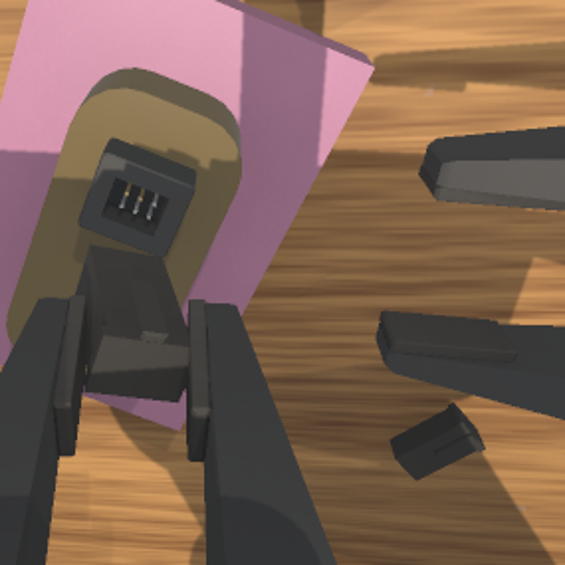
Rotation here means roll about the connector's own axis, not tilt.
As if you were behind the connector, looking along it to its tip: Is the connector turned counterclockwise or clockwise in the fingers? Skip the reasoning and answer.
Clockwise
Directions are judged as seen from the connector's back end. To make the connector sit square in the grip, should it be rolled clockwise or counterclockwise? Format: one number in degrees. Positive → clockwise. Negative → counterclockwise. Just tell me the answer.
-16
